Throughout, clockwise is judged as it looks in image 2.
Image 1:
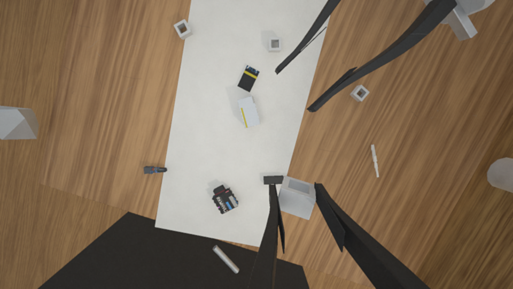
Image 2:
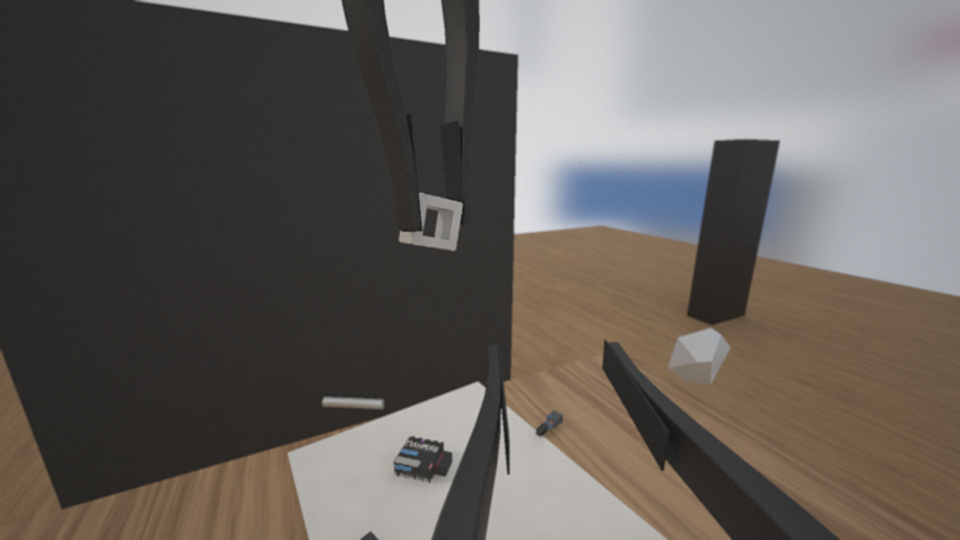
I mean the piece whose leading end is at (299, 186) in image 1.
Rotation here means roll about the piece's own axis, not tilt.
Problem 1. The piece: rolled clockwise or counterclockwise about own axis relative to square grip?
Clockwise
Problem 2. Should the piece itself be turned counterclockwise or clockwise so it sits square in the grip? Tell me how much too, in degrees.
Counterclockwise, 15 degrees
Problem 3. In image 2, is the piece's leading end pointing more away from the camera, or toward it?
Toward
